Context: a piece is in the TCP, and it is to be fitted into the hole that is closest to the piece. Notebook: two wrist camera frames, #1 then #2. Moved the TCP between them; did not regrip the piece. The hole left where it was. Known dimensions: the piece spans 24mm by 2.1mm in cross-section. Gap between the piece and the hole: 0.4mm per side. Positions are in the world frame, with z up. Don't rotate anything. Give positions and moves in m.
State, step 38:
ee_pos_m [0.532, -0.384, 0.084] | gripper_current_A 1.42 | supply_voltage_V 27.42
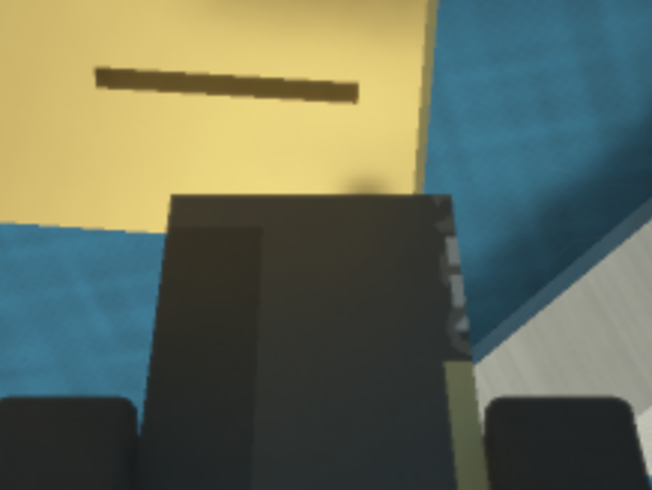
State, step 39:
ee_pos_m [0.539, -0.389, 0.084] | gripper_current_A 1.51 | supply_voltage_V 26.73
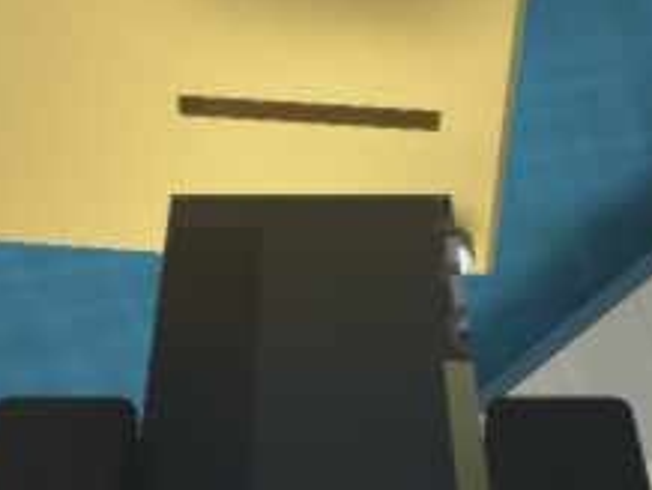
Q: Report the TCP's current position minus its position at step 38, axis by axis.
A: [0.007, -0.005, 0.000]
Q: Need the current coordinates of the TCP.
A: [0.539, -0.389, 0.084]
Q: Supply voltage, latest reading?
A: 26.73 V
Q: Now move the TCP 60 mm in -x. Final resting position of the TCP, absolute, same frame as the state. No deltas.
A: [0.479, -0.389, 0.084]
